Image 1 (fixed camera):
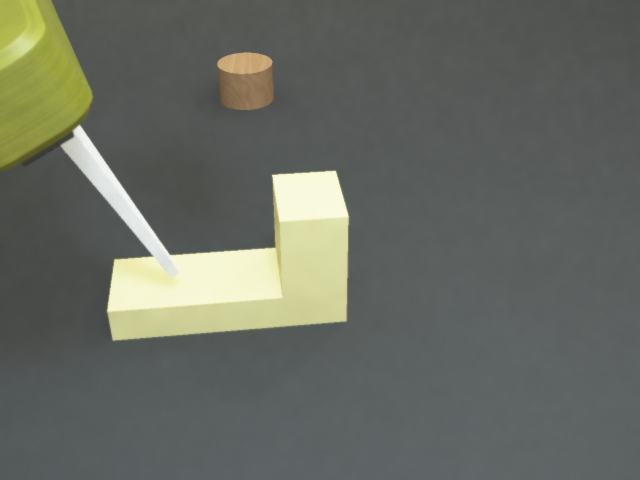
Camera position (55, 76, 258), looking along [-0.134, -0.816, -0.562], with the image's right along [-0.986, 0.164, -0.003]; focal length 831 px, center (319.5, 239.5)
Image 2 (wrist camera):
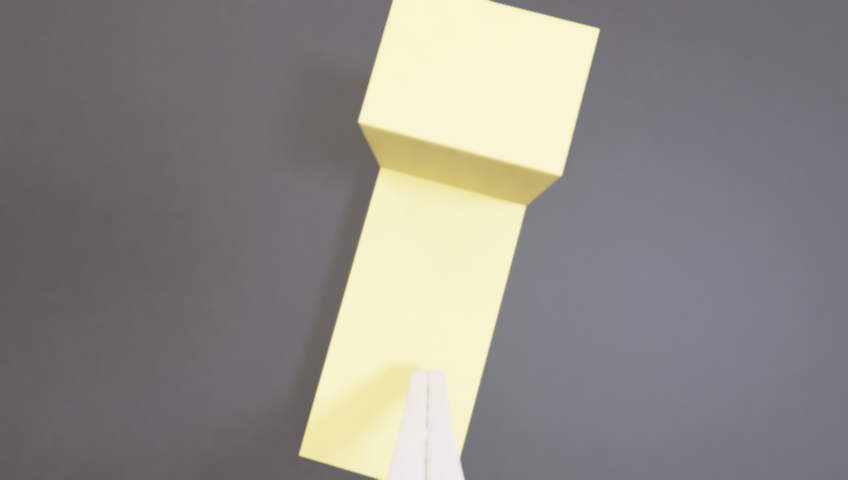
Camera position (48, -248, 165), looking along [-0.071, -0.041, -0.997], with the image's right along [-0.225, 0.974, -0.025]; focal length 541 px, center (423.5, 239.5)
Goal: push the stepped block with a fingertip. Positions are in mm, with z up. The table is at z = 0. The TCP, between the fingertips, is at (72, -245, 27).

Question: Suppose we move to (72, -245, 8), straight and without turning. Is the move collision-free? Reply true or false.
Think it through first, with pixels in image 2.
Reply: Path of the gripper's tip: (428, 376) to (429, 364)
Height above the table: 27 mm to 8 mm
After 10 mm, a finger hits the stepped block at (418, 376).
Answer: false

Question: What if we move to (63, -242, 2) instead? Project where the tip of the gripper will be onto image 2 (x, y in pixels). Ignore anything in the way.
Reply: (445, 336)
